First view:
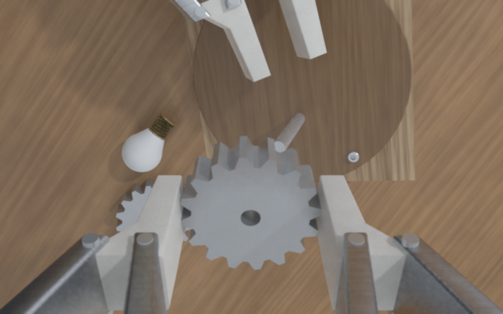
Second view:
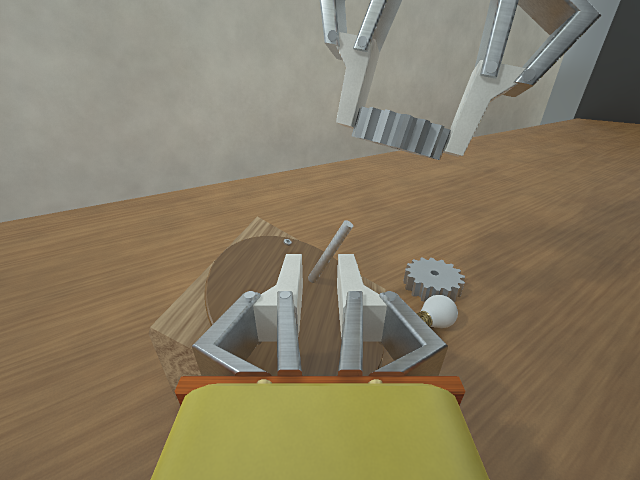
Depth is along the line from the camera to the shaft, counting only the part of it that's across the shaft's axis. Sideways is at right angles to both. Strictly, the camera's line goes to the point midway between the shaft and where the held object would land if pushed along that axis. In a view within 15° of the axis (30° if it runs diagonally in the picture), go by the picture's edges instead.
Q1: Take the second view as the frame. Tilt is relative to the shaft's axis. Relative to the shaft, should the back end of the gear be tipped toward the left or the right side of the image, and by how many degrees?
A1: Toward the right side, 16 degrees
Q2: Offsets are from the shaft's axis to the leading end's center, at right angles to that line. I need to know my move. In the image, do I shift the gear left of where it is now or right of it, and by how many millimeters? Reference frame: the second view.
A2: Right of it, 2 mm
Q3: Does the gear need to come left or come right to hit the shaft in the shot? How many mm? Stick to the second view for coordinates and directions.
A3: Right, 2 mm
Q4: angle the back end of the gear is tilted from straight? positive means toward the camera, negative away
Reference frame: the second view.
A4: -11°
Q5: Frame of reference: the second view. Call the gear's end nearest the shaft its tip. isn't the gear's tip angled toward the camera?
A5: yes
